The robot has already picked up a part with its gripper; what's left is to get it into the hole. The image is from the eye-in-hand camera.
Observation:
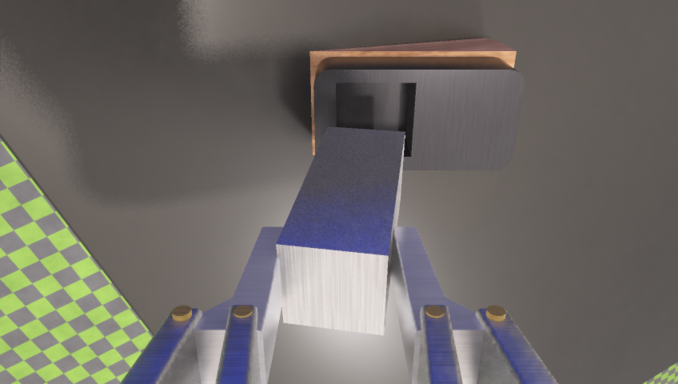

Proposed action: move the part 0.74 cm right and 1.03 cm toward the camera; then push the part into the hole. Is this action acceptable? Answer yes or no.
No. Tilt the part's tail end 11 degrees right and 4 degrees toward the camera, pivoting on its tip. Then make that move, and slide it straight in.

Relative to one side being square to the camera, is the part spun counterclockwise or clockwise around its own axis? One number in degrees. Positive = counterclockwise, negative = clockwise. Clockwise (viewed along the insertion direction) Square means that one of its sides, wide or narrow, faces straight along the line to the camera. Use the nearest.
11

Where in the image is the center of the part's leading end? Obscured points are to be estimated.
(365, 163)

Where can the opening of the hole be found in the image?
(374, 121)

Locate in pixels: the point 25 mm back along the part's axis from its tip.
(357, 192)

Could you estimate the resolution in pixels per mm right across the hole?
2.1

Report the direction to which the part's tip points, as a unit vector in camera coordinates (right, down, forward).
[0.17, -0.54, 0.83]

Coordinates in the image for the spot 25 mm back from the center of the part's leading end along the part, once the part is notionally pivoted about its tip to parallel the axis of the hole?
(368, 187)

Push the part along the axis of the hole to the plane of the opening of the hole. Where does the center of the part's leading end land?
(362, 142)
